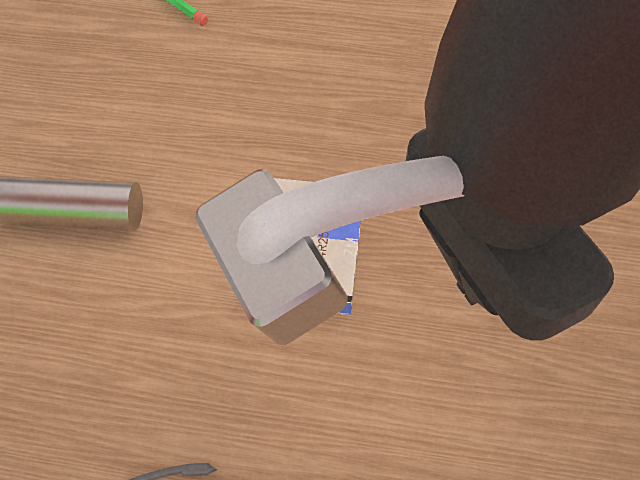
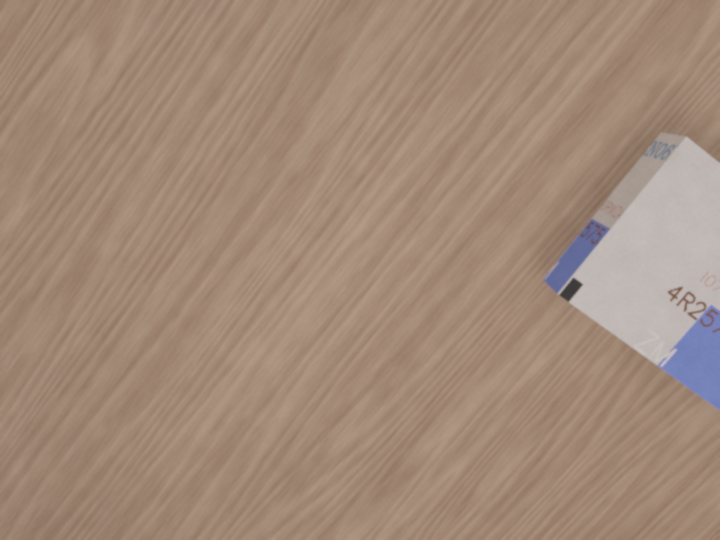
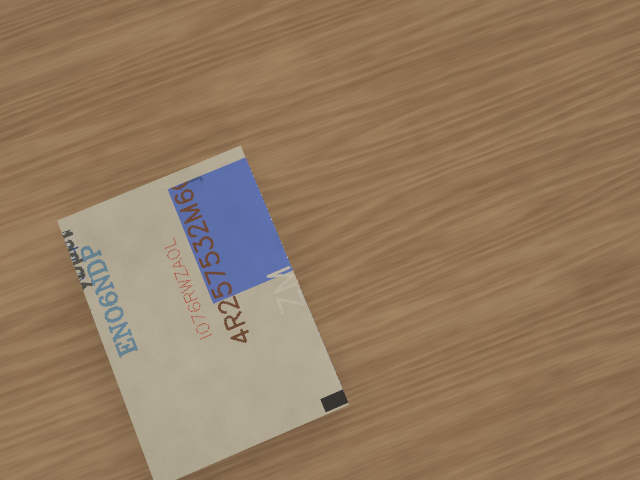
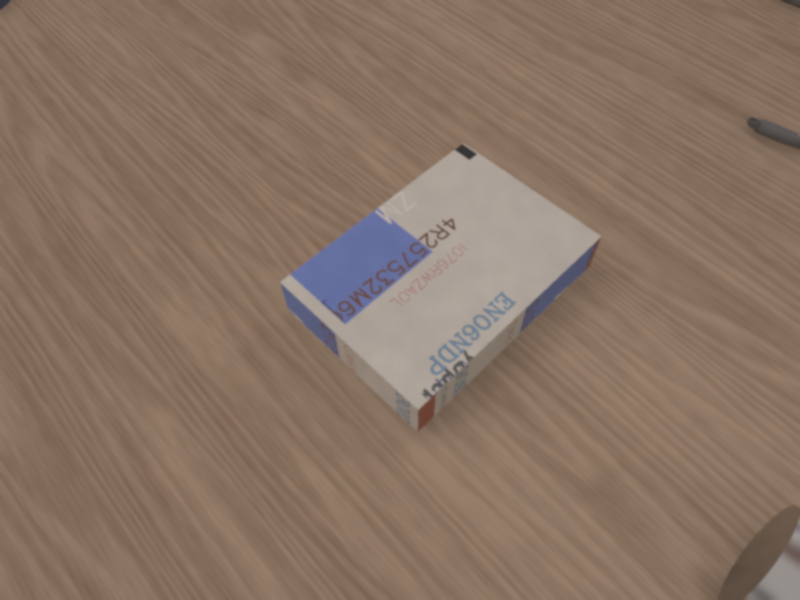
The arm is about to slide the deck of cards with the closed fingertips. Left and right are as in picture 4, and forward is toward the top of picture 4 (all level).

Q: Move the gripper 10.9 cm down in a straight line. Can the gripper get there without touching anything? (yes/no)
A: yes
